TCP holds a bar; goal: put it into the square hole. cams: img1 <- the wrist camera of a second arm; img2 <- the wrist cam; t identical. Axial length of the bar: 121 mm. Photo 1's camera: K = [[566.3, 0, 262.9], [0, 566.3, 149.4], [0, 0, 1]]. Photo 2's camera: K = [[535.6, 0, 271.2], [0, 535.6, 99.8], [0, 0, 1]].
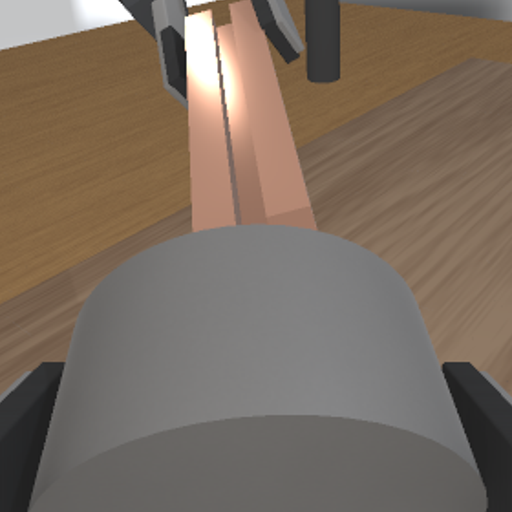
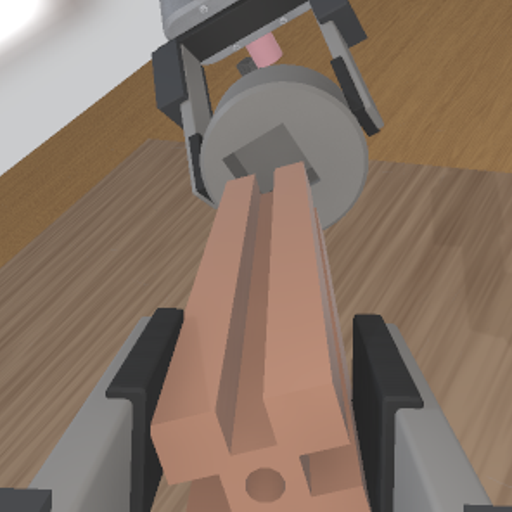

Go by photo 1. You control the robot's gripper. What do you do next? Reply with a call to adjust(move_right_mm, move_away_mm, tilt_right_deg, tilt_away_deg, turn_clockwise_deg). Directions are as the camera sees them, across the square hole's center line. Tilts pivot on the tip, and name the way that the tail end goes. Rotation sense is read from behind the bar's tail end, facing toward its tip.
adjust(0.5, -4.1, 3, 5, -17)
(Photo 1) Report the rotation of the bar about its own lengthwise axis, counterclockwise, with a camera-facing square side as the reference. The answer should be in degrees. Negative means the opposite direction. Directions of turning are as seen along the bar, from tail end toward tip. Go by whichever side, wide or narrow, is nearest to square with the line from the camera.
-8
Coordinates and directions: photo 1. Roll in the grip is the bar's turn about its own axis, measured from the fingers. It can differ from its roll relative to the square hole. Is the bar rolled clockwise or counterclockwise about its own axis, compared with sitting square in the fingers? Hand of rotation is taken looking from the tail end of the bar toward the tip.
counterclockwise
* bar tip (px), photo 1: [265, 258]
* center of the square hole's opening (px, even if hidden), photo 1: [275, 340]
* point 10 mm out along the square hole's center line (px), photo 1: [271, 304]
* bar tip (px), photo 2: [275, 207]
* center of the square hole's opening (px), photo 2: [271, 169]
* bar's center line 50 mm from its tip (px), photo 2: [273, 270]
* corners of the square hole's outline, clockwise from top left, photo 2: [221, 159], [282, 122], [321, 180], [261, 214]
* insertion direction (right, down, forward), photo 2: [0.03, -0.27, 0.96]
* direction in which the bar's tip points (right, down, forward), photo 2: [0.02, -0.17, 0.99]
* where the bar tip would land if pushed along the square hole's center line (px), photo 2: [276, 177]
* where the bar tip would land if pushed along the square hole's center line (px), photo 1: [274, 352]
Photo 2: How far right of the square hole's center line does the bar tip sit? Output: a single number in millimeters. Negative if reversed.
2
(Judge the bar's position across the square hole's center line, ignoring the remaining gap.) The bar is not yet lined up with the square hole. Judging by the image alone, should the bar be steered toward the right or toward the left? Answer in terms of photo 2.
Toward the left
